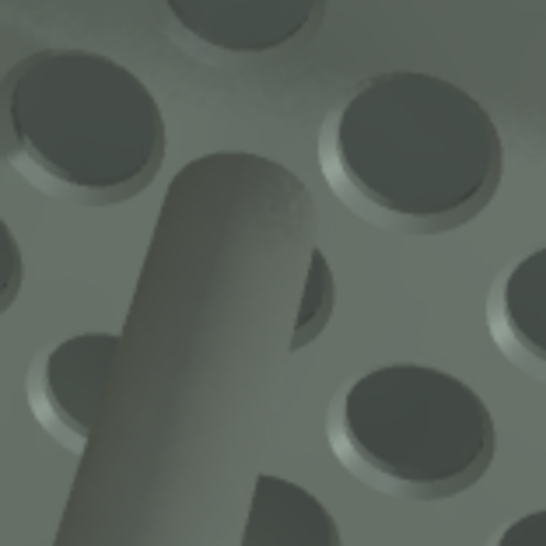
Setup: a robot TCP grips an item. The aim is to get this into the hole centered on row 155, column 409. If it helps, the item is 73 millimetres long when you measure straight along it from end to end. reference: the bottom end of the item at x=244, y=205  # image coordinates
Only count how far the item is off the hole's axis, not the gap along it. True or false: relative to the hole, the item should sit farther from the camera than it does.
False
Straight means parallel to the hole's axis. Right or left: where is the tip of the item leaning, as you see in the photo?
left
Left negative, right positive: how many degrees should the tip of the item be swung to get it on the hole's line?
5°
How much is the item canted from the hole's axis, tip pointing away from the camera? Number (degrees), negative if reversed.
-4
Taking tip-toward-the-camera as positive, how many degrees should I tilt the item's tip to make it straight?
-4 degrees
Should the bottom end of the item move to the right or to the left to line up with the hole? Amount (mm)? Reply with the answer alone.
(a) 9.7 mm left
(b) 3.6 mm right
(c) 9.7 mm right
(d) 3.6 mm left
c
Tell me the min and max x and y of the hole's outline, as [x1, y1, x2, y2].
[333, 85, 487, 222]
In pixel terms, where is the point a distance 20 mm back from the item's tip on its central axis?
x=191, y=390
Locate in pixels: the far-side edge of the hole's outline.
x=383, y=215
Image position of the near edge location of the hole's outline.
x=437, y=92
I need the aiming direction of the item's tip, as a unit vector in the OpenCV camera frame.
[0.20, -0.69, 0.69]
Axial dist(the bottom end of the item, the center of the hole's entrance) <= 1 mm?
no
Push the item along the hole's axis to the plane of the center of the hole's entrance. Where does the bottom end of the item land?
x=269, y=149
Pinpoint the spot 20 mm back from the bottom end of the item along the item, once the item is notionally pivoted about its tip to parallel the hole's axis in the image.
x=171, y=364
